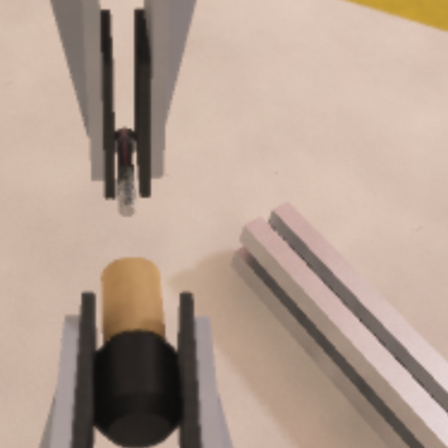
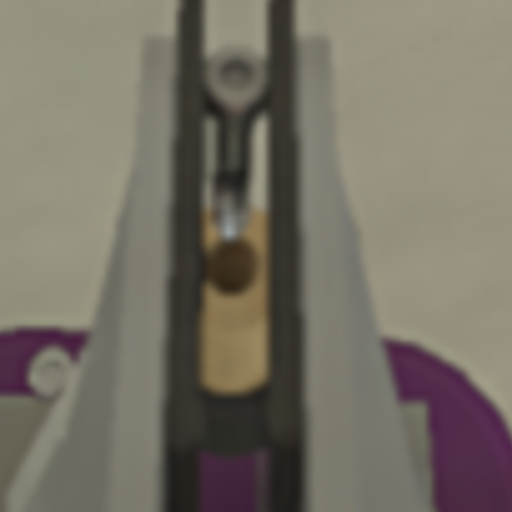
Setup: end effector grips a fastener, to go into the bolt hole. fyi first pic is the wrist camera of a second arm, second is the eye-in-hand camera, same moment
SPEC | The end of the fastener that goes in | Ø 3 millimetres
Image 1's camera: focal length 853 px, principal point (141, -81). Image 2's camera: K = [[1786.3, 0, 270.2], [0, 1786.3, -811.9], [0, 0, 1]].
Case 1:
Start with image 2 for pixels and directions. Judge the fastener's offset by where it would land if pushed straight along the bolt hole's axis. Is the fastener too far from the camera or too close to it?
Too close to the camera, by 1.3 mm.
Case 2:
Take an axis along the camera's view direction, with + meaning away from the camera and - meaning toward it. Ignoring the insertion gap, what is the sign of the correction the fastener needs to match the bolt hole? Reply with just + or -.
+
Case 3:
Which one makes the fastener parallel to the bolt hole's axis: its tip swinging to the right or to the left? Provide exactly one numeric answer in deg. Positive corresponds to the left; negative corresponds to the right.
-1
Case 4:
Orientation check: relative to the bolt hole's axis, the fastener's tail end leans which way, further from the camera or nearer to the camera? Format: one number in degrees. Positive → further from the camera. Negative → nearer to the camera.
4
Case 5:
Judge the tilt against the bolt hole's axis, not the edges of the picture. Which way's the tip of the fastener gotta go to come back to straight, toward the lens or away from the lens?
Away
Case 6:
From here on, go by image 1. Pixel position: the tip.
(127, 211)
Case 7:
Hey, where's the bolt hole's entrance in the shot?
(130, 276)
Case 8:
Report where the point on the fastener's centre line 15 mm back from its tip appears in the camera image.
(125, 150)
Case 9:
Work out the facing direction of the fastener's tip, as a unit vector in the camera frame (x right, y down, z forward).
[0.04, 0.45, -0.89]
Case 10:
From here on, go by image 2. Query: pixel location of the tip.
(230, 217)
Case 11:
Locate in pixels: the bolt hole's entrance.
(231, 265)
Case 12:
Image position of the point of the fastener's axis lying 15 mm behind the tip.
(235, 105)
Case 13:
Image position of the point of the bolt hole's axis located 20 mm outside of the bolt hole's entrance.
(231, 146)
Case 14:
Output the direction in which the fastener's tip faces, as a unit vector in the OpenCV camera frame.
[-0.03, 0.84, 0.55]
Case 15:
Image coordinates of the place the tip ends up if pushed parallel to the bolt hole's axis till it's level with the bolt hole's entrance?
(230, 283)
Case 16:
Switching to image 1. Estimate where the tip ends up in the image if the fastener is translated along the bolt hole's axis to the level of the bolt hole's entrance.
(130, 270)
